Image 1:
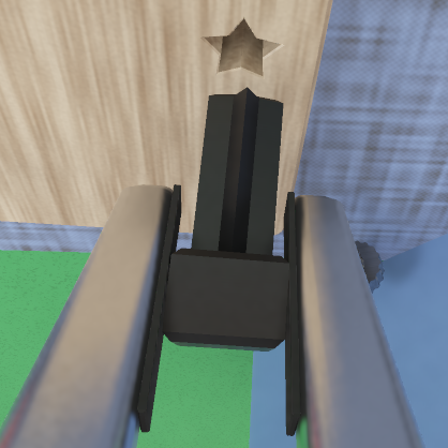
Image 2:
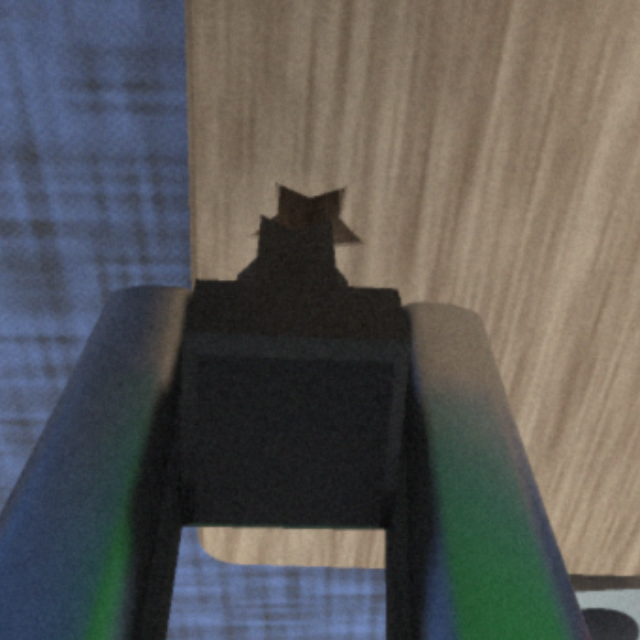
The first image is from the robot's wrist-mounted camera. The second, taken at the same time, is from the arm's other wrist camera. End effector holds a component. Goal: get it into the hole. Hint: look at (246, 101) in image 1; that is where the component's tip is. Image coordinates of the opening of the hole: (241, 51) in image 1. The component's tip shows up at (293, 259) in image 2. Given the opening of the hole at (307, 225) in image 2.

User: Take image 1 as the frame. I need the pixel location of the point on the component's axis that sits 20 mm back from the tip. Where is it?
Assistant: (233, 238)

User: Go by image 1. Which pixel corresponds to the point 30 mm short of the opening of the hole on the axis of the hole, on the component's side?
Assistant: (228, 223)

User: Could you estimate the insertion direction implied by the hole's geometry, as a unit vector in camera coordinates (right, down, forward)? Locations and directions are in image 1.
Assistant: [0.00, -0.80, 0.60]

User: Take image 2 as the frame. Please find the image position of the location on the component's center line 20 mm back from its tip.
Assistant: (293, 350)

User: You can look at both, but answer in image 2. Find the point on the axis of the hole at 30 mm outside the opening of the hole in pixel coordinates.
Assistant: (296, 451)

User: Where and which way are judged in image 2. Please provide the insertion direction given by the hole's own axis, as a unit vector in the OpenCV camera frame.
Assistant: [-0.04, -0.64, 0.77]

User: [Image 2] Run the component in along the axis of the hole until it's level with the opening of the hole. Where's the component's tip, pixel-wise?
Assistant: (297, 209)

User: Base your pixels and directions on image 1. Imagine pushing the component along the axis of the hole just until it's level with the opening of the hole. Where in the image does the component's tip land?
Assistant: (249, 62)

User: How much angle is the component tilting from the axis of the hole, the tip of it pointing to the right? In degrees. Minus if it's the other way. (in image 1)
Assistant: +1.1

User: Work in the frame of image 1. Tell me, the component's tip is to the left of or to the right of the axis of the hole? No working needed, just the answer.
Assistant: right

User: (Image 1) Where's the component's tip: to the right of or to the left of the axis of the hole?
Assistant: right

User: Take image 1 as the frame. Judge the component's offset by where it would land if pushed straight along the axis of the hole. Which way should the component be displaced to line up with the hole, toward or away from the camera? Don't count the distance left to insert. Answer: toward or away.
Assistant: toward

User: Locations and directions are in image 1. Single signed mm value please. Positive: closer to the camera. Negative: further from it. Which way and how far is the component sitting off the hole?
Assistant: -2

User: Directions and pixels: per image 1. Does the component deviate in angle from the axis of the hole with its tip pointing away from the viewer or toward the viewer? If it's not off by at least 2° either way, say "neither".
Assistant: toward

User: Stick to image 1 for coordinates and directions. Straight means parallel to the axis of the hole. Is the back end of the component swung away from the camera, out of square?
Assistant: Yes
